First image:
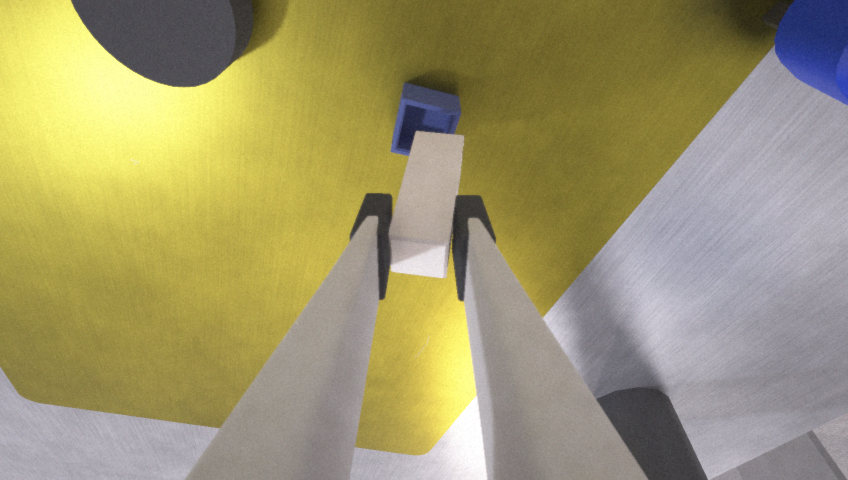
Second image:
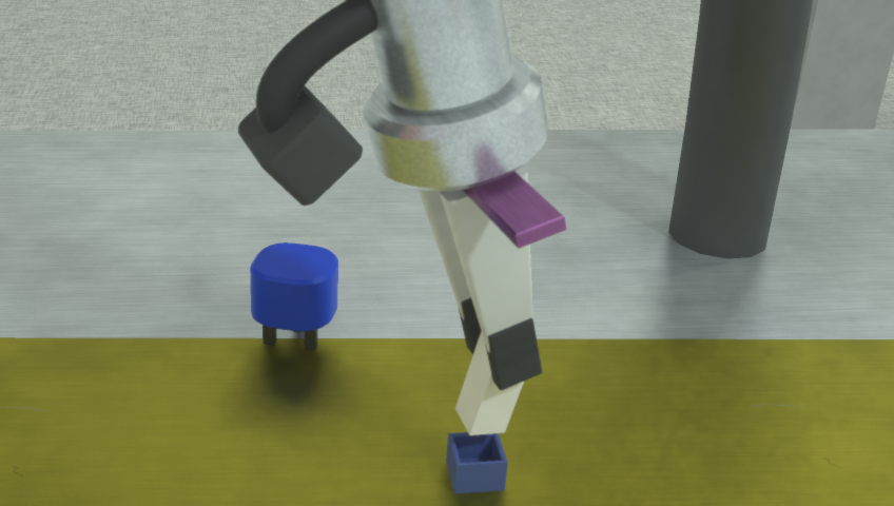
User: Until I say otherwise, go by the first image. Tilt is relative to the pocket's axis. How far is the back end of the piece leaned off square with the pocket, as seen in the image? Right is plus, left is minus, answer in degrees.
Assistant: -8°
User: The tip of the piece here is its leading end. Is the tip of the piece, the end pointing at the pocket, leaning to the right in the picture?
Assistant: Yes
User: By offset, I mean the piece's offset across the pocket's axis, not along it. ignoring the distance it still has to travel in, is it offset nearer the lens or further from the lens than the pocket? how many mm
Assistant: further from the lens, 3 mm
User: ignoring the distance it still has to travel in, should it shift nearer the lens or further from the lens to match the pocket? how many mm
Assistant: nearer the lens, 3 mm
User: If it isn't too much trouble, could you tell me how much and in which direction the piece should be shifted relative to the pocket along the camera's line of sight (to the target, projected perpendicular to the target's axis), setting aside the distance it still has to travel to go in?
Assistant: 3 mm toward the camera
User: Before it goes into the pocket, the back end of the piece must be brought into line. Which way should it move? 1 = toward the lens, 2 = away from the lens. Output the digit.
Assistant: 1
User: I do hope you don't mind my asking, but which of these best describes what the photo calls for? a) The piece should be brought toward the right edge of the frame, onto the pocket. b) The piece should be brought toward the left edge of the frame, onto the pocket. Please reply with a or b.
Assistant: b
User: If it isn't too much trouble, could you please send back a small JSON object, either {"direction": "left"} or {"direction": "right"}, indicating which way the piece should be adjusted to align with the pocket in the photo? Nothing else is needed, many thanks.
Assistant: {"direction": "left"}
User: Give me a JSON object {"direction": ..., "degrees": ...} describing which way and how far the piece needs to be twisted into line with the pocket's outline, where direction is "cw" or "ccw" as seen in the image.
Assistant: {"direction": "cw", "degrees": 13}
